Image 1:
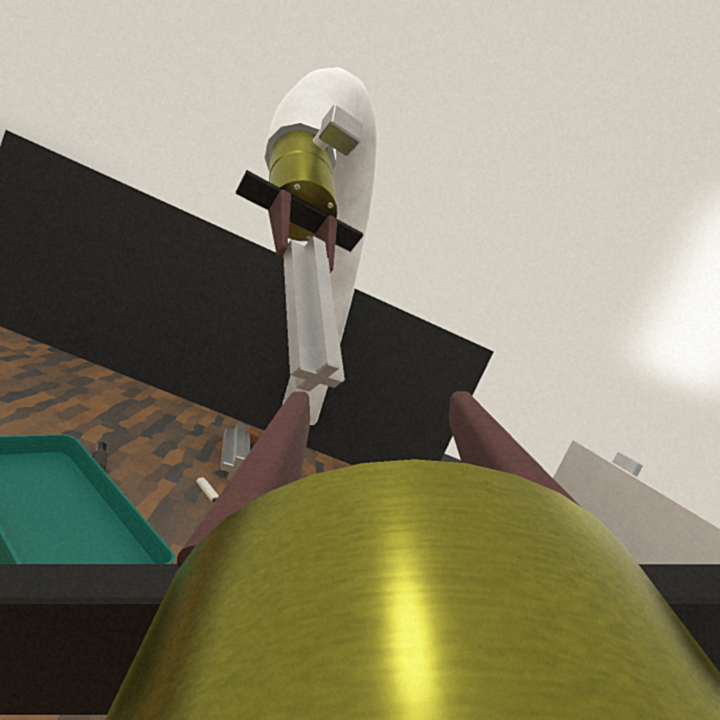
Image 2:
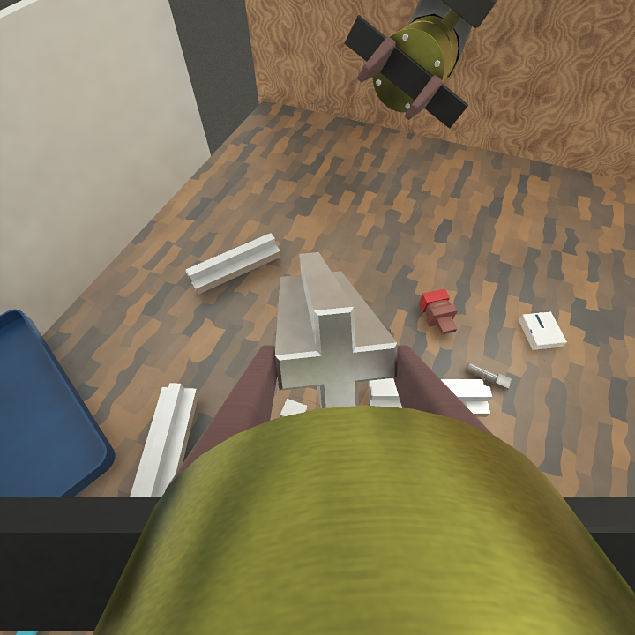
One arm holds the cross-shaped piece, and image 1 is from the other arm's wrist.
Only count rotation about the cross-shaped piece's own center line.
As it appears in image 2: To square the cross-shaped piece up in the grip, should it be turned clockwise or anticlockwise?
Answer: Clockwise
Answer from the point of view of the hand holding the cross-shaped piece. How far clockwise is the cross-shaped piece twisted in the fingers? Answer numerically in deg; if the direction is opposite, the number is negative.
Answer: -4.6
